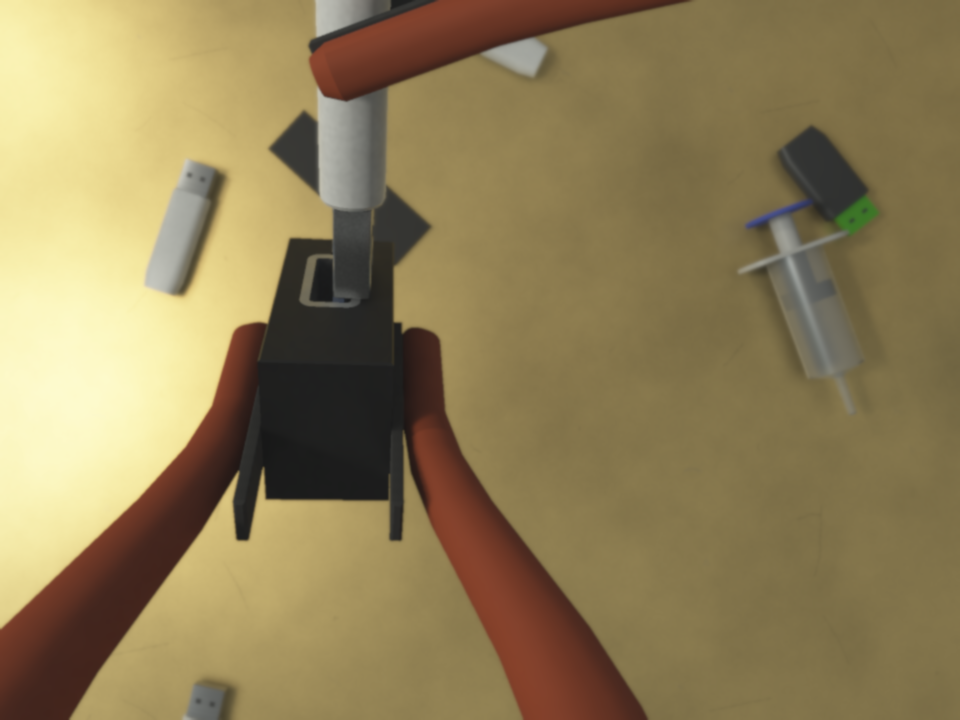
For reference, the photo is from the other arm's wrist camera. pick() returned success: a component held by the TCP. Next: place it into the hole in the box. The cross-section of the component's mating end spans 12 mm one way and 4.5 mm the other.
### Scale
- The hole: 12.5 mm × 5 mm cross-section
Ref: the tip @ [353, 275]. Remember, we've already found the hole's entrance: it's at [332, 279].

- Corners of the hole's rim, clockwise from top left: [316, 258], [354, 259], [350, 303], [308, 302]
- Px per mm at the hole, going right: 8.0
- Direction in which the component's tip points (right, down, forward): [-0.09, 0.83, 0.56]
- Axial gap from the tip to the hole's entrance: 0 mm
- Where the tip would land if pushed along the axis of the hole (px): [353, 279]
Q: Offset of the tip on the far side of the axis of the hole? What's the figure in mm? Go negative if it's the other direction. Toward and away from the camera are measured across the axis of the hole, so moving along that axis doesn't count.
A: 0
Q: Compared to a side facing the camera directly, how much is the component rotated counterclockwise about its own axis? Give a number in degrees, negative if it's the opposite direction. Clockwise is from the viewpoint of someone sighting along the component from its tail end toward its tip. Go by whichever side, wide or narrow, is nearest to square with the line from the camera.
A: -2
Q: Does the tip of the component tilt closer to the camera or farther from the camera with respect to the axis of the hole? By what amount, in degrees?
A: 3° farther
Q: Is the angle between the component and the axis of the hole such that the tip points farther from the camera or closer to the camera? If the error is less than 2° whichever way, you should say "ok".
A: Farther
